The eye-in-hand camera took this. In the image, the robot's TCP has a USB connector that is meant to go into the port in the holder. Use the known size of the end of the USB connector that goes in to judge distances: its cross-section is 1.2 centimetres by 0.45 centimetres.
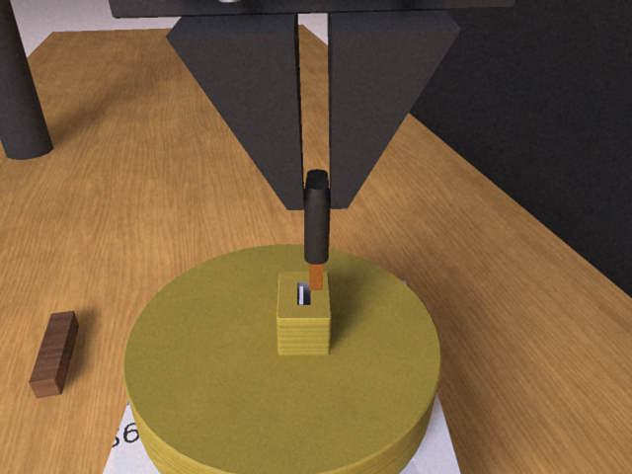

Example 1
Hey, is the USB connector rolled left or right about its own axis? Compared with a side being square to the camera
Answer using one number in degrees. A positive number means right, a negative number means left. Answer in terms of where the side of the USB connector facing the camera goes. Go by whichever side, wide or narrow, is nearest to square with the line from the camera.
1

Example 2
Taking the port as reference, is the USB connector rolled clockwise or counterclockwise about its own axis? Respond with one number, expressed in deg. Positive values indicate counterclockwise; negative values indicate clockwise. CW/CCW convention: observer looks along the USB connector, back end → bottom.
-1

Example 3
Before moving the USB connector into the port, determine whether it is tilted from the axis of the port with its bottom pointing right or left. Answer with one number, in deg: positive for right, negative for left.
0

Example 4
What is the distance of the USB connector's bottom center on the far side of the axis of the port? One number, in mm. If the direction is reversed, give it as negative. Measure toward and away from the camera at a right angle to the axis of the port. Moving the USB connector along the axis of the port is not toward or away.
-2.9

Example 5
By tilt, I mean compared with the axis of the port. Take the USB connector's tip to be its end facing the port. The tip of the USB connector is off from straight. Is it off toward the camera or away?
away

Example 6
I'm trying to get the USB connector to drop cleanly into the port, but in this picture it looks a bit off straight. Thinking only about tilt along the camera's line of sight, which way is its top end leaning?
Toward the camera
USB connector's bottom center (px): [315, 278]
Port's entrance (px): [303, 293]
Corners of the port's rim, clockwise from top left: [297, 282], [310, 282], [310, 305], [296, 305]
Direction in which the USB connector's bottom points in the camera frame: [-0.01, 0.81, 0.58]
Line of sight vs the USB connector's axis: 49 deg

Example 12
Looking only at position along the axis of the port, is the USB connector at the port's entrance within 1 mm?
No
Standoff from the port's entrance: 9.0 mm
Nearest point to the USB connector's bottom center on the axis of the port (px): [303, 273]
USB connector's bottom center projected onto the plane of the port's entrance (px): [315, 298]
